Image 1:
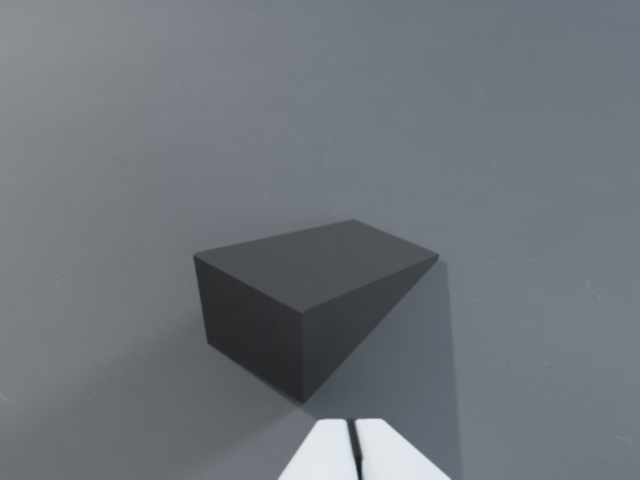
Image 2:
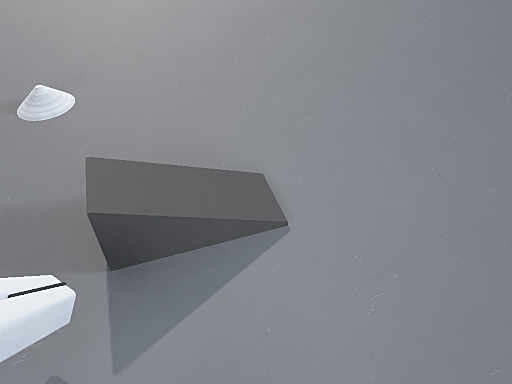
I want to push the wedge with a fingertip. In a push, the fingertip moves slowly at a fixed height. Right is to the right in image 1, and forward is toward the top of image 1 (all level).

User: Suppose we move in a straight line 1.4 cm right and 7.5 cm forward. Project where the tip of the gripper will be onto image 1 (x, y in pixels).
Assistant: (380, 260)

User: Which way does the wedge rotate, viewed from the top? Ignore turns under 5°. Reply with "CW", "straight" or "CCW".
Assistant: CCW
